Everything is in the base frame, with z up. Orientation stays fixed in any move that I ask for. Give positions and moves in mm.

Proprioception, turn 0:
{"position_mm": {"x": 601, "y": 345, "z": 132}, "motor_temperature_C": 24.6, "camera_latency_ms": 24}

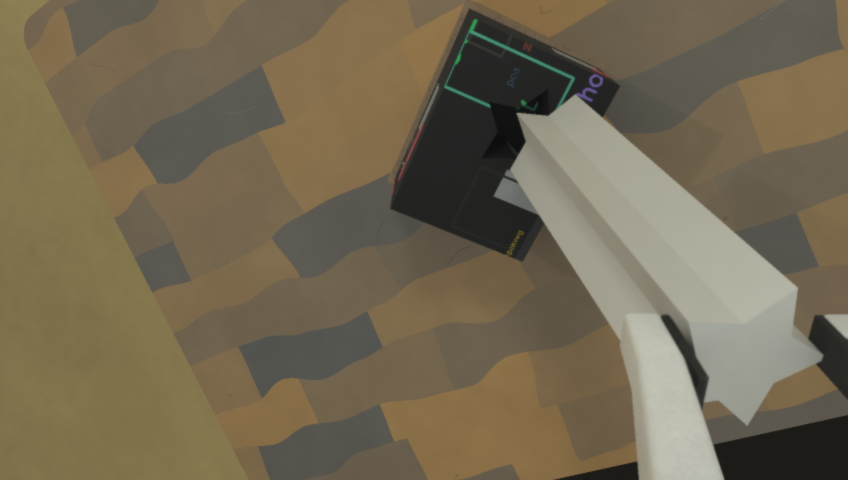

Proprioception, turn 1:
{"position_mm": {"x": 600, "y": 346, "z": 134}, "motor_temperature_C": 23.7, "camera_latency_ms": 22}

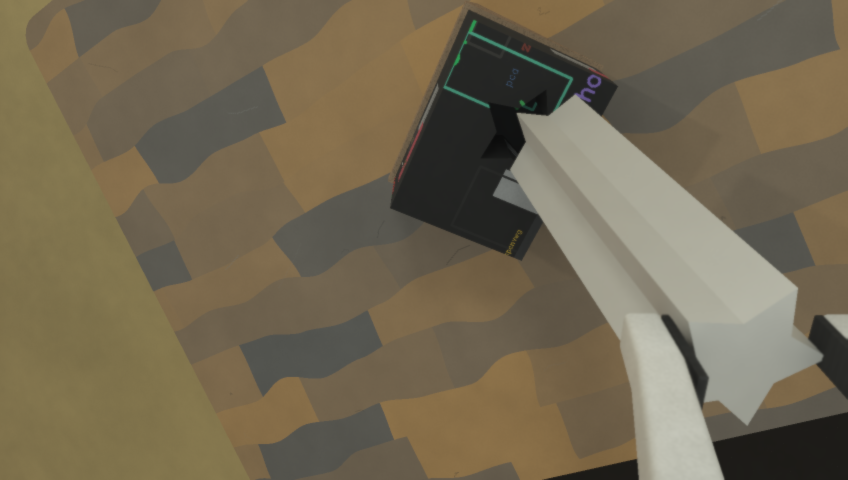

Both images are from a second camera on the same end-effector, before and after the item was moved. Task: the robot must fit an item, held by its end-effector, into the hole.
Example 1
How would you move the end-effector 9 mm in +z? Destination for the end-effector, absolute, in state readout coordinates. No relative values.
{"x": 600, "y": 346, "z": 143}
